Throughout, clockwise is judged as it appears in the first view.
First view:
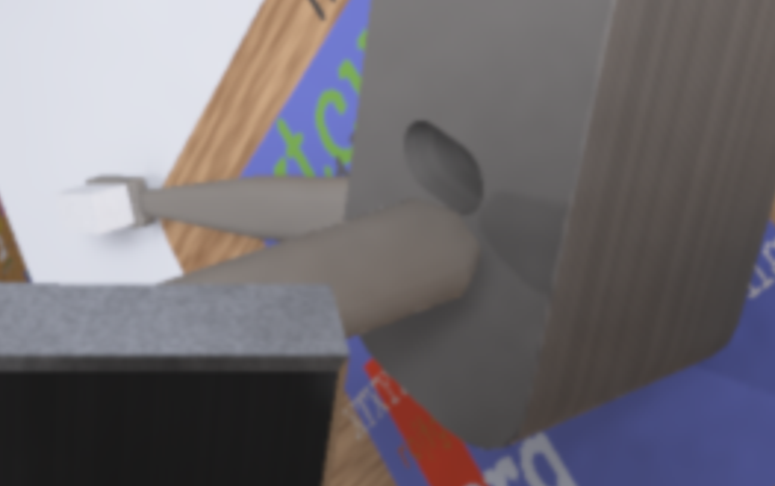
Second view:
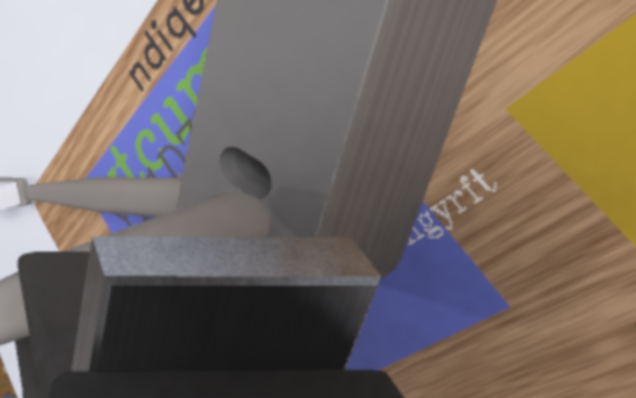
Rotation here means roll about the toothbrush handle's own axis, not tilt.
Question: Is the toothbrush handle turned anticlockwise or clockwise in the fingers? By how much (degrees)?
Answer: Clockwise, 23.2°
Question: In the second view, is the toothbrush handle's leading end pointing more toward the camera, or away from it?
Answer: Away
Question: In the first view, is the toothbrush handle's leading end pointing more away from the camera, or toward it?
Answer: Away
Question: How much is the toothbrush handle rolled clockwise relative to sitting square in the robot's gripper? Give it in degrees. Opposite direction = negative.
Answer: +23.2
